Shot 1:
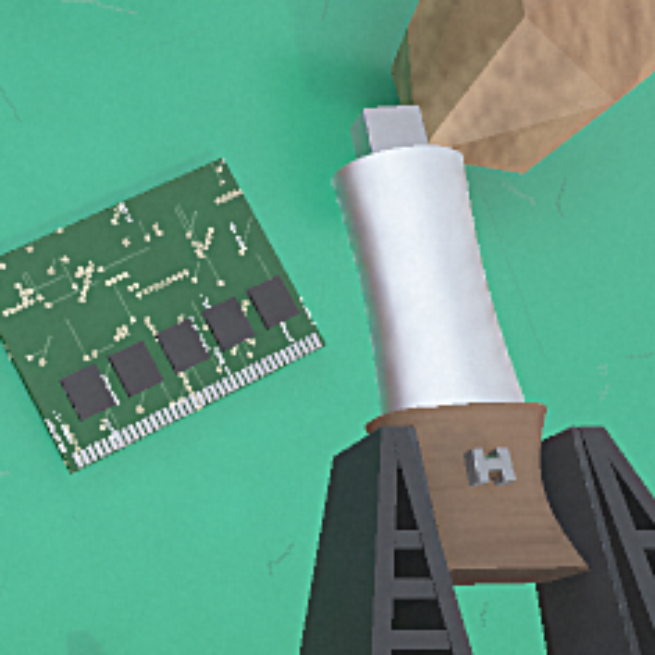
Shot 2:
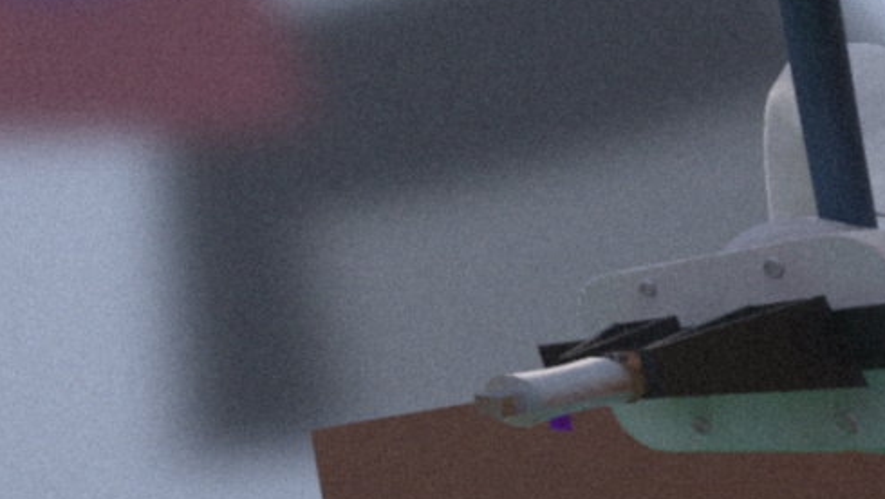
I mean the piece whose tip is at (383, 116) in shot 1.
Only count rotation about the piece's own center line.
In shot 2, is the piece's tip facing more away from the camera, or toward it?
Toward
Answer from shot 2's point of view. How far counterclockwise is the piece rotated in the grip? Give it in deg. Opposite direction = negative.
-6
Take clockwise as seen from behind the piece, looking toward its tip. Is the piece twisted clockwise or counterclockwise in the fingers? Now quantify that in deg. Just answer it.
Counterclockwise, 6°
